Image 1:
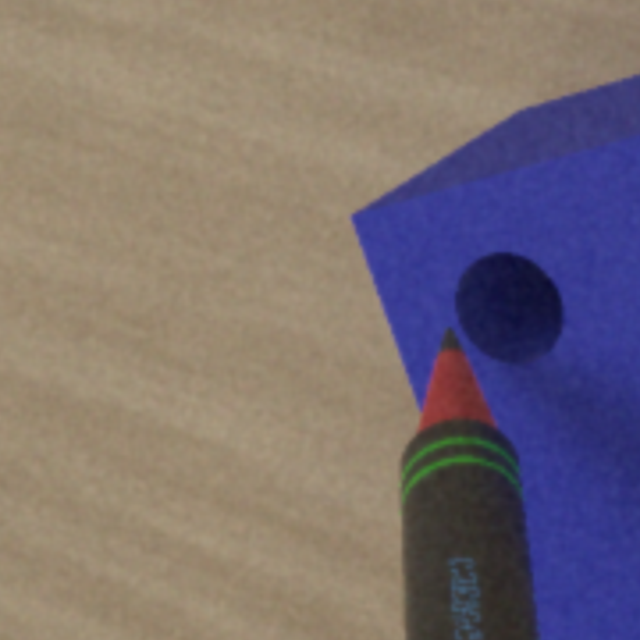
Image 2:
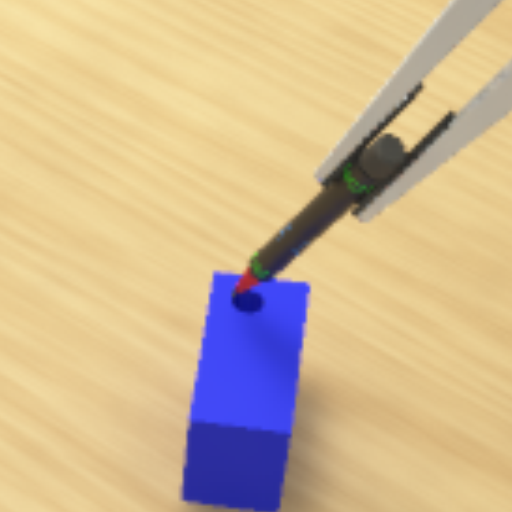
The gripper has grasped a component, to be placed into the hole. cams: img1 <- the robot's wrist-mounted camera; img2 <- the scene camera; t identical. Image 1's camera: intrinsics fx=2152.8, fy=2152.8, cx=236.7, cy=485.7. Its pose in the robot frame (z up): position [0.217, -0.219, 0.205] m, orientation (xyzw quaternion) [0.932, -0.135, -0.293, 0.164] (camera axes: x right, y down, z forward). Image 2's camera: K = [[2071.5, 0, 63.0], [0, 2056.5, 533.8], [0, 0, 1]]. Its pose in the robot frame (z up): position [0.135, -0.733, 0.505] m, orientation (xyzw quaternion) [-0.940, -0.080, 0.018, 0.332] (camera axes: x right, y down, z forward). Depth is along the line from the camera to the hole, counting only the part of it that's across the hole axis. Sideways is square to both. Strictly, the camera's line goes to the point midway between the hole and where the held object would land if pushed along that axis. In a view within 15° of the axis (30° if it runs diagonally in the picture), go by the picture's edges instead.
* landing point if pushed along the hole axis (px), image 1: (459, 324)
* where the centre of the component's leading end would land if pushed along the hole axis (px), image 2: (231, 300)
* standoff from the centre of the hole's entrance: 2 mm
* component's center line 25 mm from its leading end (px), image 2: (265, 264)

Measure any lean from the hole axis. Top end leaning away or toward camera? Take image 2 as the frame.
toward

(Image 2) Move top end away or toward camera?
away
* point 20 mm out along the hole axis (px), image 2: (254, 255)
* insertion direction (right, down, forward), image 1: [0.50, -0.39, 0.77]
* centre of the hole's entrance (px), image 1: (508, 309)

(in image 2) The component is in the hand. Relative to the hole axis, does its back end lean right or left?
right

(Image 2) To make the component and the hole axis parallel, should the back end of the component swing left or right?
left

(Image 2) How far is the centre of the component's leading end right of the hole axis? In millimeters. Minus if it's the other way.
-5

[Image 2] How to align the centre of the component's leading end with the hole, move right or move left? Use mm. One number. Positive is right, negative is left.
5
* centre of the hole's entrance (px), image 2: (248, 301)
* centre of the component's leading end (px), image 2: (232, 295)
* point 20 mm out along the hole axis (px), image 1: (409, 387)
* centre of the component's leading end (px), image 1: (449, 332)
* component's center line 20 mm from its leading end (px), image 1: (458, 452)

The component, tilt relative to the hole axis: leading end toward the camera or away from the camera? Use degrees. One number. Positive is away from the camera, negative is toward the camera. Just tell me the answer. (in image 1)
15

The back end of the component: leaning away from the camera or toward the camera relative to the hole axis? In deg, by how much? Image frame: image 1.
15 deg toward
